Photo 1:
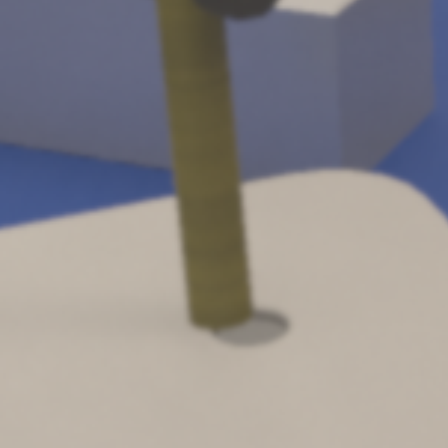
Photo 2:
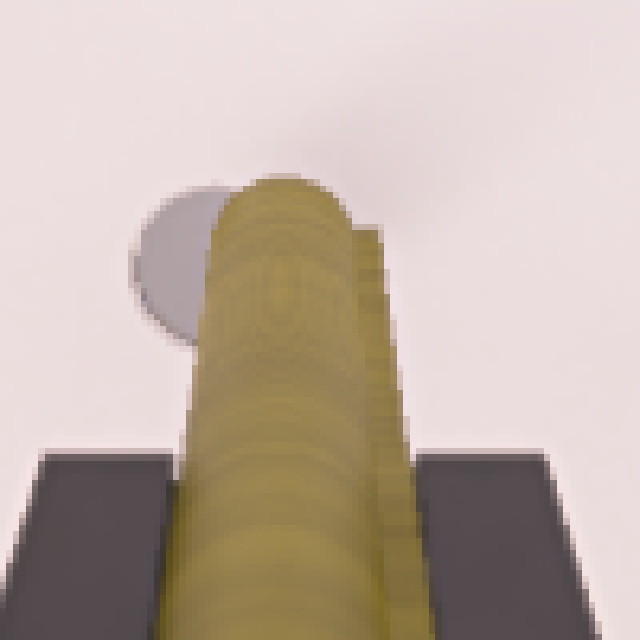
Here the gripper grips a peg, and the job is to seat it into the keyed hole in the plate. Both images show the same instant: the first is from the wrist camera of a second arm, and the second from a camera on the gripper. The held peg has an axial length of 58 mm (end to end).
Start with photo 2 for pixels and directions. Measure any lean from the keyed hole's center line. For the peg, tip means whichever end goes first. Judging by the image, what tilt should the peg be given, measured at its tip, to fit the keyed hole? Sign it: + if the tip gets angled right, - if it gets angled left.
4°
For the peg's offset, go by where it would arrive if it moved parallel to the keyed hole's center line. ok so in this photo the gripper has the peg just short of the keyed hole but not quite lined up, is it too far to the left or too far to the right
too far to the right
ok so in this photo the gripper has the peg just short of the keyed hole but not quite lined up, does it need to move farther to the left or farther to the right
farther to the left
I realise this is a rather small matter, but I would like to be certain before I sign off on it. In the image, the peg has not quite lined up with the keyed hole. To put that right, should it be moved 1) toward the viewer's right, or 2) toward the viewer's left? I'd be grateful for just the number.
2
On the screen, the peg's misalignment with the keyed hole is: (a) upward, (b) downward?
(a) upward
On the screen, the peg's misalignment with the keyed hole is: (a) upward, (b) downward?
(a) upward
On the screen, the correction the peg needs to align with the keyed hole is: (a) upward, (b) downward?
(b) downward
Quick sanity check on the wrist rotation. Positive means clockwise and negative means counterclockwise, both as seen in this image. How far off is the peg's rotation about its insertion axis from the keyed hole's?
-23°
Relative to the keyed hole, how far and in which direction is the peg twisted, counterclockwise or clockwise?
It's twisted 23° counterclockwise.
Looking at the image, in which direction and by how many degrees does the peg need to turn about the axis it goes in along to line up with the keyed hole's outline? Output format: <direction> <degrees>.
clockwise 23
